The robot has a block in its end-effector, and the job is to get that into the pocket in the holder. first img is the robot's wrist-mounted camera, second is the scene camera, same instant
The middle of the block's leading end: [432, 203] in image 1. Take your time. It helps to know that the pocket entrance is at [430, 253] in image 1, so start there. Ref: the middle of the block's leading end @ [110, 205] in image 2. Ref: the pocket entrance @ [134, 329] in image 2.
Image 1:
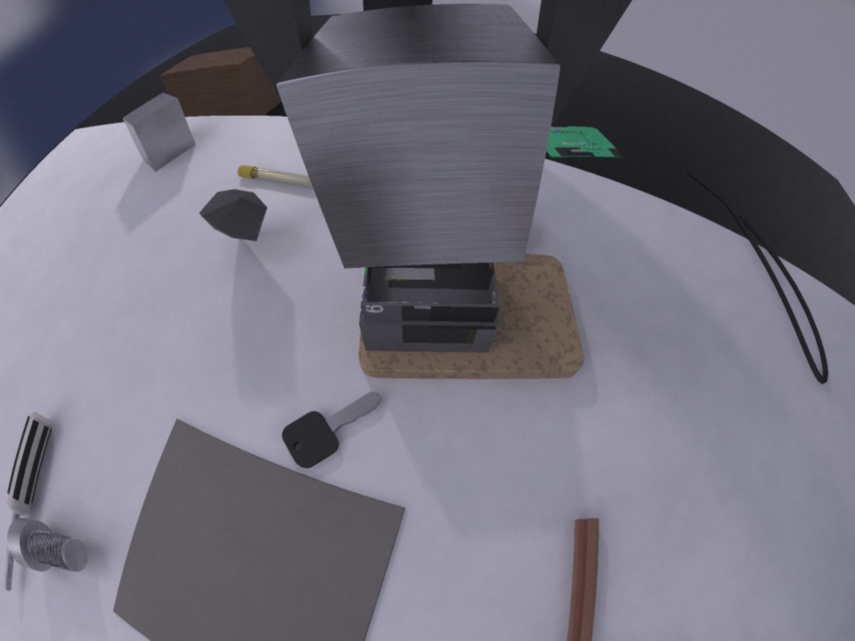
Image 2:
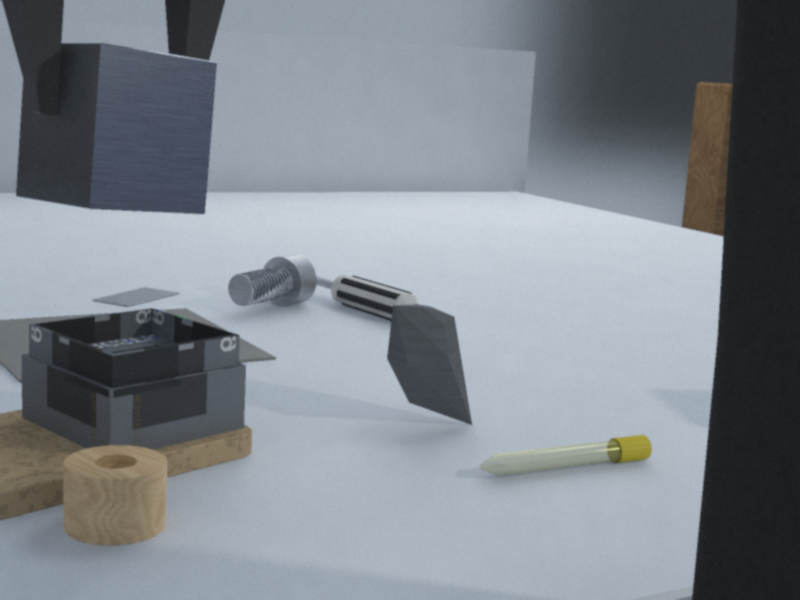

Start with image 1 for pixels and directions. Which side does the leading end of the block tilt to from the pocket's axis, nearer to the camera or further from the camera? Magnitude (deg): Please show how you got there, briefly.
Leading end at [432, 203]
50 mm back along its center line: [420, 57]
If it were straight, that would be at [439, 55]
The difference has a component of 2.2 px nearer to the camera
At about 1.19 px/mm, that's 2.2 / 1.19 = 1.8 mm
Its rear end leans asin(1.8 / 50) = 2° that way, so its leading end points further from the camera
So: further, 2°
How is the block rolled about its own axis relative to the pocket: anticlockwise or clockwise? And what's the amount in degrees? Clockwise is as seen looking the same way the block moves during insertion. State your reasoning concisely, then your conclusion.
Across its leading end, its midline runs from [354, 208] to [510, 201]
Matched to the pocket, that would run from [354, 208] to [510, 201]
So it's rolled about 0°
So: 0°
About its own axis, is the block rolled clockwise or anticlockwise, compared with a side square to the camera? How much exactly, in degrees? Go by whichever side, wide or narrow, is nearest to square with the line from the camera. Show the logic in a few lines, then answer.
Across its leading end, its midline runs from [354, 208] to [510, 201]
Square to the camera, that would run from [354, 210] to [510, 199]
So it's rolled about 2° clockwise
So: clockwise, 2°
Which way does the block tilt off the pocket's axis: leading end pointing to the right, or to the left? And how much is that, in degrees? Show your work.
Leading end at [432, 203]
50 mm back along its center line: [420, 57]
If it were straight, that would be at [439, 55]
The difference has a component of 19.1 px to the left
At about 4.2 px/mm, that's 19.1 / 4.2 = 4.5 mm
Its rear end leans asin(4.5 / 50) = 5° that way, so its leading end points to the right
So: right, 5°
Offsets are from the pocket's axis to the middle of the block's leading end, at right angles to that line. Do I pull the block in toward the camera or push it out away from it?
Push it out away from the camera, 18.4 mm.
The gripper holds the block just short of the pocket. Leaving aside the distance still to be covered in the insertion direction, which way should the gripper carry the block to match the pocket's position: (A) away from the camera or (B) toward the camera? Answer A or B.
A
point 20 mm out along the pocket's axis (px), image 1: [431, 220]
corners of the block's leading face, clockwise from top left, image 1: [363, 163], [500, 156], [523, 262], [344, 269]
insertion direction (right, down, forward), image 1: [-0.02, 0.51, 0.86]
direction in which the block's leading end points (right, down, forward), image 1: [0.07, 0.48, 0.88]
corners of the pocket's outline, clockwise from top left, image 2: [33, 324], [152, 308], [235, 334], [113, 353]
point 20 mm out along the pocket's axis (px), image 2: [135, 277]
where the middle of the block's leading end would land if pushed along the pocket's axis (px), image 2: [109, 319]
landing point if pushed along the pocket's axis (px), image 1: [428, 285]
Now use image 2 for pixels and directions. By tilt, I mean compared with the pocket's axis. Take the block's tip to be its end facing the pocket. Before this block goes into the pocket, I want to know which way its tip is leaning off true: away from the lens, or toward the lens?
Toward the lens
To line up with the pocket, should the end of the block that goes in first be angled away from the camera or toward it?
away
